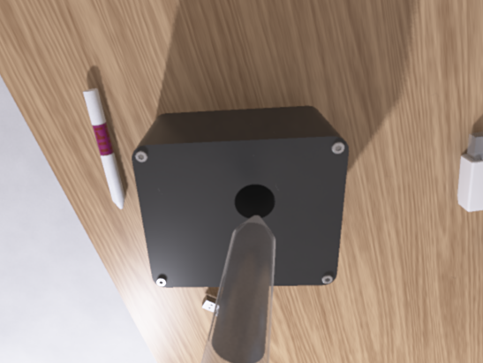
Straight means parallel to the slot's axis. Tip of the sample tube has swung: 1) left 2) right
2
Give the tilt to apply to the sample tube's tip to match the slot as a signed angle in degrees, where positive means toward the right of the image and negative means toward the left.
-8.6°
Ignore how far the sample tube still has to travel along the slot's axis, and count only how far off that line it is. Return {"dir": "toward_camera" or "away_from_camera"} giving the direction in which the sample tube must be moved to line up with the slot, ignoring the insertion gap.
{"dir": "away_from_camera"}
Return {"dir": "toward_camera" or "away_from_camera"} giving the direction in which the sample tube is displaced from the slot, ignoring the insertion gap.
{"dir": "toward_camera"}
